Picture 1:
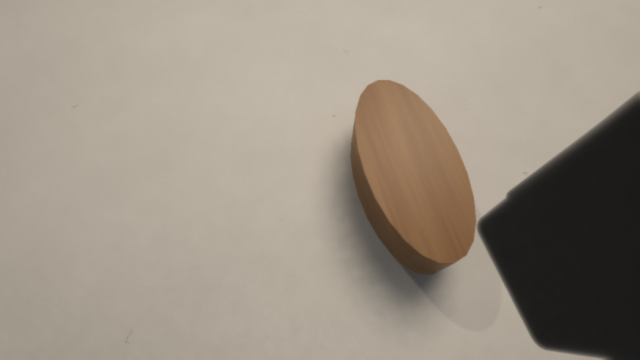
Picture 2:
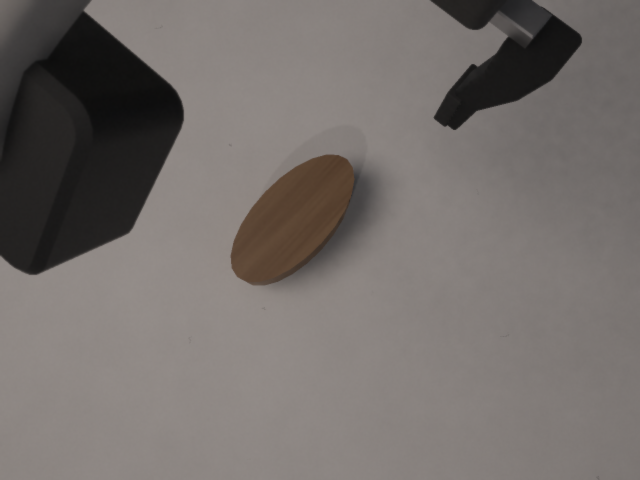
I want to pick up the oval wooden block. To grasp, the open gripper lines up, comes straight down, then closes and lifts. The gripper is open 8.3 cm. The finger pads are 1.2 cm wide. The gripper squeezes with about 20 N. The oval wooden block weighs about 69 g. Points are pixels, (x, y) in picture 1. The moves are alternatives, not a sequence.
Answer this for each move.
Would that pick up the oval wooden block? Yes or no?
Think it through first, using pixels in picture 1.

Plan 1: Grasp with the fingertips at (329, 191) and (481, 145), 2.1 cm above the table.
Way in: clear.
The fingers overlap it by 1.0 cm from their tips.
Width at the pads: 4.6 cm
Once gripped, the pads press on it head-on.
Weight: about 69 g
Center of mass: (404, 174), 0.1 cm horizontally from the middle of where it's gripped
The pads can hold that.
Answer: Yes

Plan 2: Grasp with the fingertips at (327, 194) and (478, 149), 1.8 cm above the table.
Way in: clear.
The fingers overlap it by 1.3 cm from their tips.
Width at the pads: 4.6 cm
Once gripped, the pads press on it head-on.
Weight: about 69 g
Center of mass: (404, 174), 0.1 cm horizontally from the middle of where it's gripped
The pads can hold that.
Answer: Yes

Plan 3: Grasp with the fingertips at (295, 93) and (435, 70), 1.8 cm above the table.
Way in: clear.
Between the pads: nothing. They close 0.4 cm to the side of it.
Answer: No
